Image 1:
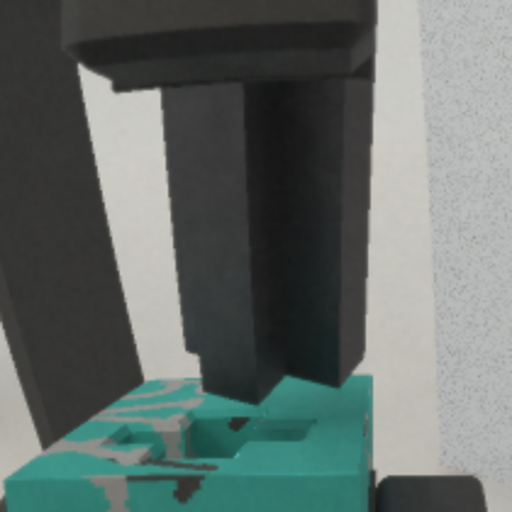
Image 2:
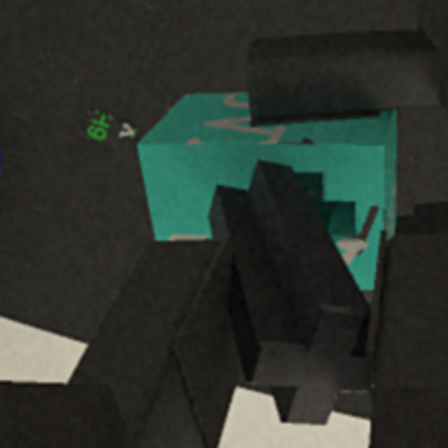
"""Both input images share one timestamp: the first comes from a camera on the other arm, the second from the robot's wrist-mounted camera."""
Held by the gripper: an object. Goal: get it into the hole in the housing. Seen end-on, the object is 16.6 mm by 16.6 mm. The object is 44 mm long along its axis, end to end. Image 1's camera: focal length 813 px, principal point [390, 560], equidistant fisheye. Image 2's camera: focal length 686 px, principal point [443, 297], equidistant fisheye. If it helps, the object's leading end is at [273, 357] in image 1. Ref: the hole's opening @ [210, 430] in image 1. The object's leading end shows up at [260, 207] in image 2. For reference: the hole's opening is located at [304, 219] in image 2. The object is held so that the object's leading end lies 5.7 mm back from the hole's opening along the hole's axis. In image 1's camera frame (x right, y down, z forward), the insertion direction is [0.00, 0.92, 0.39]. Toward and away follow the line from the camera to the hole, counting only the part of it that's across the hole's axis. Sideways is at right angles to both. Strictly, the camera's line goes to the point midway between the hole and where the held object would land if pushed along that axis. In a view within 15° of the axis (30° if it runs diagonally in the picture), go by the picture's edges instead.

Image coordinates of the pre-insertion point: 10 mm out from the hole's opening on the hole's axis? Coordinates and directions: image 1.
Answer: [204, 322]
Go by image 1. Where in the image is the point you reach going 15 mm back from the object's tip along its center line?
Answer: [268, 214]
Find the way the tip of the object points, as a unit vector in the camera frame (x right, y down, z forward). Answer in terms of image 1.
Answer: [-0.04, 0.69, 0.72]
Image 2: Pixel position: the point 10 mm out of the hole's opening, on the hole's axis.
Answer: [293, 250]
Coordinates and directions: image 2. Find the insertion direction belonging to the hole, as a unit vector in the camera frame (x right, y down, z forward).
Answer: [0.02, -0.59, 0.81]
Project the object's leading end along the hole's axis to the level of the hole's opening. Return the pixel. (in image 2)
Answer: [268, 191]
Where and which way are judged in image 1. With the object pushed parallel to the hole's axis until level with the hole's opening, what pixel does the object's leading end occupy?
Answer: [275, 415]
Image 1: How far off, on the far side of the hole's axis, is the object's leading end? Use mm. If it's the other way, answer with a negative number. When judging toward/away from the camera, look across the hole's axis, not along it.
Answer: 5.0
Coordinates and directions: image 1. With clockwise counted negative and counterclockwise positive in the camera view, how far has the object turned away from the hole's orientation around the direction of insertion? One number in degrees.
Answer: -21°
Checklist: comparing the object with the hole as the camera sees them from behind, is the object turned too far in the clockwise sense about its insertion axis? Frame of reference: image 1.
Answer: Yes
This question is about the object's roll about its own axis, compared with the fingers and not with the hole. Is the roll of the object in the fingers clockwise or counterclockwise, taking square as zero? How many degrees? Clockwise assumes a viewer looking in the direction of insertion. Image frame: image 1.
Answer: 23 degrees clockwise
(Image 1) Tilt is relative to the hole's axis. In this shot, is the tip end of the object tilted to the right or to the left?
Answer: It's tilted to the right.
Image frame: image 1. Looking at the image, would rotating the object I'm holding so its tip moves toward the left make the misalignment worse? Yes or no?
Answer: No
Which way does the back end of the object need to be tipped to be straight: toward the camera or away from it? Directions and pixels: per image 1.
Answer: The back end needs to be tipped away from the camera.
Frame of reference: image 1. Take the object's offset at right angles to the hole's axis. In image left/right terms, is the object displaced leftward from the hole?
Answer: No
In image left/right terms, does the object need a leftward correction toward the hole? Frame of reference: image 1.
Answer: Yes
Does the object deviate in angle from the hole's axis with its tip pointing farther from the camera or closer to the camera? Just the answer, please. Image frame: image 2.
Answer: Farther
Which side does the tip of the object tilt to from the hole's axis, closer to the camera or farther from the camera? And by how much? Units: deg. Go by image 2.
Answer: 13 degrees farther
